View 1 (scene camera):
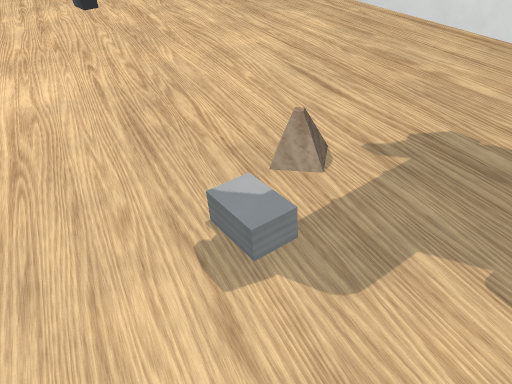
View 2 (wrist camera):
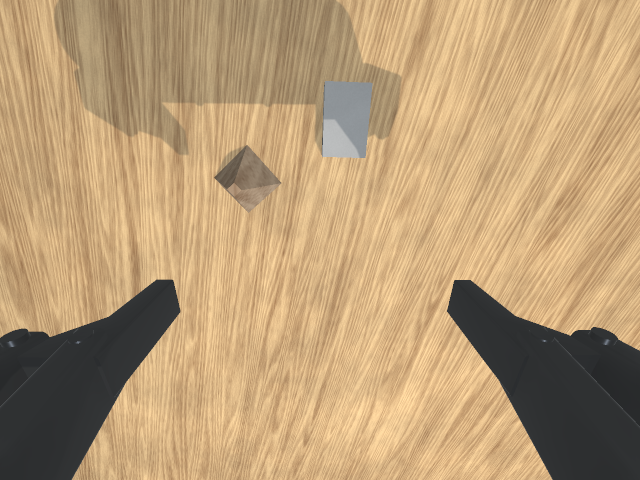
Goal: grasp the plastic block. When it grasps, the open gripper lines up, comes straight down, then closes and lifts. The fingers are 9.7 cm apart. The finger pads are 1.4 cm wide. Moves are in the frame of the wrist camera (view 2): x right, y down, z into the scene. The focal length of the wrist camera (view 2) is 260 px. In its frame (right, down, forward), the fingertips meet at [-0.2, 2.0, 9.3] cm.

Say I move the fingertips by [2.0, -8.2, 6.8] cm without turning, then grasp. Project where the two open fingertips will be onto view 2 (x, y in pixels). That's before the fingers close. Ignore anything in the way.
[270, 138] and [427, 139]

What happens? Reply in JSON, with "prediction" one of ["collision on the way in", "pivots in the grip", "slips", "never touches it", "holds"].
{"prediction": "holds"}

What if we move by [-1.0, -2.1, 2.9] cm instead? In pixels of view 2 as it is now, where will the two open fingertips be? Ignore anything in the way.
[190, 237] and [397, 238]

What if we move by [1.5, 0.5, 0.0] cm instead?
[219, 311] and [492, 310]

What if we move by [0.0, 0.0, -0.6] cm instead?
[167, 300] and [458, 299]
